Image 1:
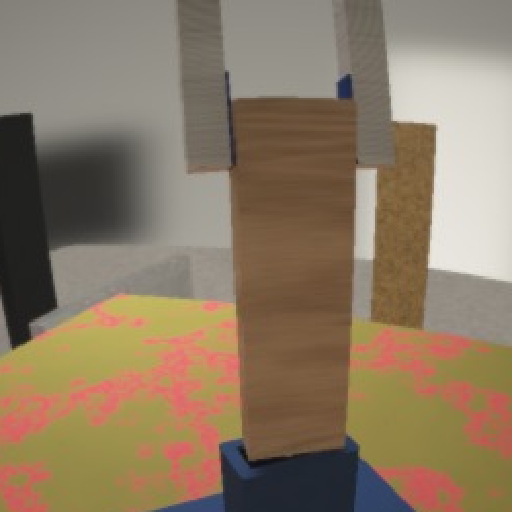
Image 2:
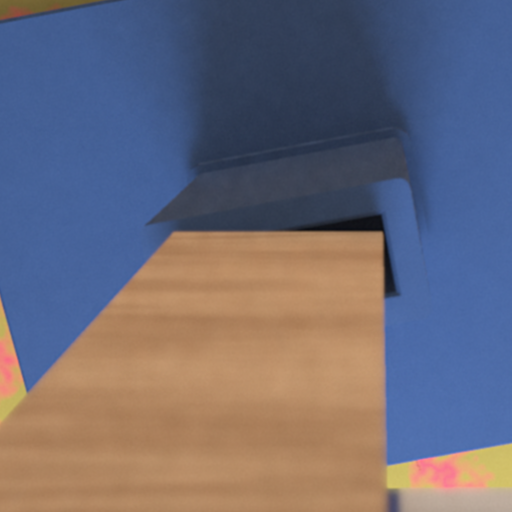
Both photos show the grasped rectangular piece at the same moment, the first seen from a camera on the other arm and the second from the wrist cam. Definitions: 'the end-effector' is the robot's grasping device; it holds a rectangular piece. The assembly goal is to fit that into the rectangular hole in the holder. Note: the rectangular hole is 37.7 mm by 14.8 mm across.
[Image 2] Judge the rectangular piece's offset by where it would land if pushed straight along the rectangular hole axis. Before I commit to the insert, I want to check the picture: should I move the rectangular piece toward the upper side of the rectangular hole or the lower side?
Move it toward the lower side in the picture.

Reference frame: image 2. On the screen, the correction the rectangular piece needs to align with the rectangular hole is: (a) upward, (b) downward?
(b) downward

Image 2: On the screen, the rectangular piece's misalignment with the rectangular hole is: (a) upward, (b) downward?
(a) upward

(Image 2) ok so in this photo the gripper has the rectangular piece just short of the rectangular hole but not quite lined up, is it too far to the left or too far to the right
too far to the left

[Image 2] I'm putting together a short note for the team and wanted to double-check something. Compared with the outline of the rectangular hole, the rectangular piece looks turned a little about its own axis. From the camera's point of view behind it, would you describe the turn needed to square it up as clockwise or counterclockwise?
Counterclockwise

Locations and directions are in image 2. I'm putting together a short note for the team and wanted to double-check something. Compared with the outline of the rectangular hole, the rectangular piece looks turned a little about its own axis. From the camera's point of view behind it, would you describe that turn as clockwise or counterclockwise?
Clockwise
